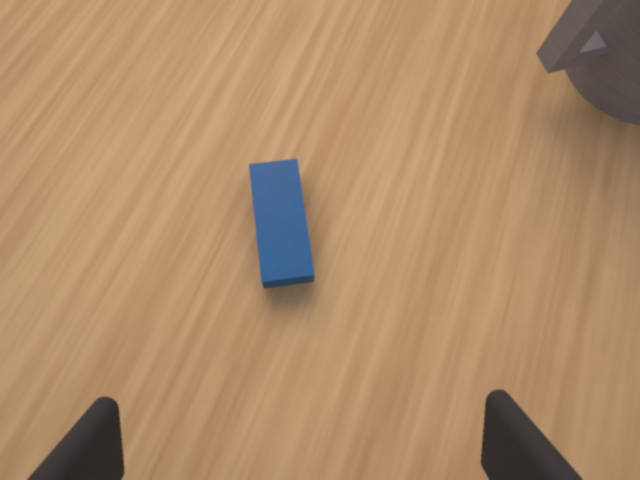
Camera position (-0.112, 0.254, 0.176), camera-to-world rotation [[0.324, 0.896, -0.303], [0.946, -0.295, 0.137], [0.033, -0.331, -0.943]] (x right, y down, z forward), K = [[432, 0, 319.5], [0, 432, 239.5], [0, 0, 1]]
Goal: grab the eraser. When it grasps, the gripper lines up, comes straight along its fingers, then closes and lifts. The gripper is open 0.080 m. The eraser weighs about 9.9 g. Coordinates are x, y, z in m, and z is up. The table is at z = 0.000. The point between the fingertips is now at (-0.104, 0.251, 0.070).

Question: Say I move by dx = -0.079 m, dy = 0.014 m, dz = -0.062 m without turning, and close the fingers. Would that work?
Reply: Yes.

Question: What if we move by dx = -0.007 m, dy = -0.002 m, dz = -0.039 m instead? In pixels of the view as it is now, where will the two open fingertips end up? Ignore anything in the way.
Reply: (160, 405) and (417, 400)
